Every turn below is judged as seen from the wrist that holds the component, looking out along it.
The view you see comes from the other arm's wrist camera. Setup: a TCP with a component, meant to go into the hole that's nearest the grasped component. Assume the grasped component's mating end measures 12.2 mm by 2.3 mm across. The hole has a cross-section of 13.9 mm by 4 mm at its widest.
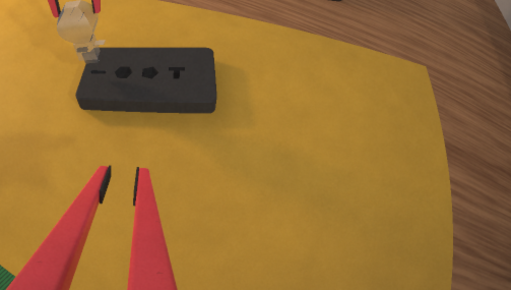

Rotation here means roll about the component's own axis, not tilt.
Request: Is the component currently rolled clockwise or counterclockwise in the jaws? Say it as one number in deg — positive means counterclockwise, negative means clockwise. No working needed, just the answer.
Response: -10

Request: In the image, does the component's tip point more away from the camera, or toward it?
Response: Away
